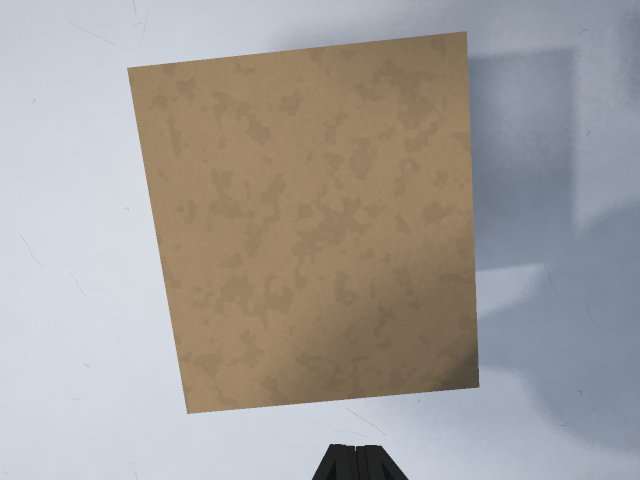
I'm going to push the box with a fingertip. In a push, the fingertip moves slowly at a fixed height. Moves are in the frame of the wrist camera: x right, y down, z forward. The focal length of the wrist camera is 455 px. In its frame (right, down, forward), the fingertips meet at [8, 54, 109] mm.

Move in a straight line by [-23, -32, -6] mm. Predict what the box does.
It slides, and turns clockwise by about 15° (seen from above).

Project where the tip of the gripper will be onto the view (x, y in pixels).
[256, 336]

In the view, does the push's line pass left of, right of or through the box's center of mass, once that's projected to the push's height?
Left of it
